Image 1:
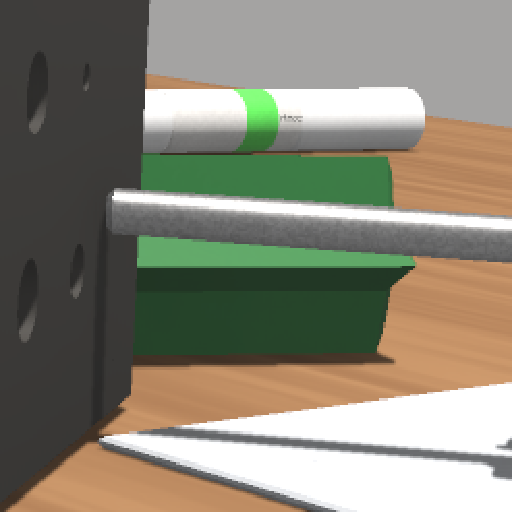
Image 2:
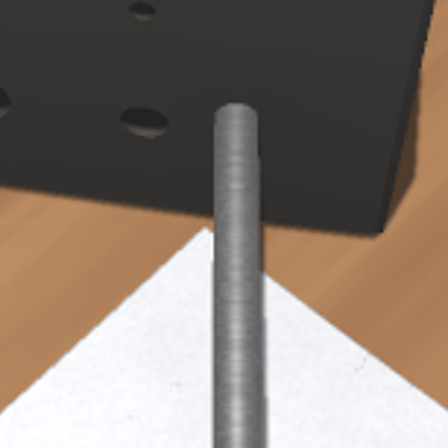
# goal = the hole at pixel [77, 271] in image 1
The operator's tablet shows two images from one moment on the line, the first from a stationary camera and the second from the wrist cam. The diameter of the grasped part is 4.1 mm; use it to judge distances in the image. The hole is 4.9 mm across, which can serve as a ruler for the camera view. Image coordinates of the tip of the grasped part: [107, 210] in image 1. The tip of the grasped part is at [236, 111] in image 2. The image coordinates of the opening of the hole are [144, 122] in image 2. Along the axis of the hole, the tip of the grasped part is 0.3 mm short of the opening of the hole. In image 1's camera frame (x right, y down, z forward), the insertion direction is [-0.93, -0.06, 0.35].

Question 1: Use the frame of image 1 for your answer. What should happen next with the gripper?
Tilt the grasped part's rear end 7° toward the viewer, pivoting on its tip. Move the grasped part 6 mm toward the bottom of the picture and 8 mm toward the viewer. Then slide it straight in.
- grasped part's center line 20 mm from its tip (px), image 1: [335, 226]
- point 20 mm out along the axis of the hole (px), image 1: [310, 293]
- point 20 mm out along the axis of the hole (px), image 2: [108, 299]
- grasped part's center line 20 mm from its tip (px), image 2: [236, 296]
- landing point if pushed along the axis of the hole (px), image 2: [236, 108]
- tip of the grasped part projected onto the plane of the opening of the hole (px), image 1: [103, 210]

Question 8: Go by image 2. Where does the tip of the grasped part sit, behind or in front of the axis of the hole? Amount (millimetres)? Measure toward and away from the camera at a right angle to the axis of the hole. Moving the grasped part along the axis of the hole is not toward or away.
5 mm in front

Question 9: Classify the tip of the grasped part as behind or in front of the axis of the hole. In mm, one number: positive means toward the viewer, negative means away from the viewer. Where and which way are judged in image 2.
5
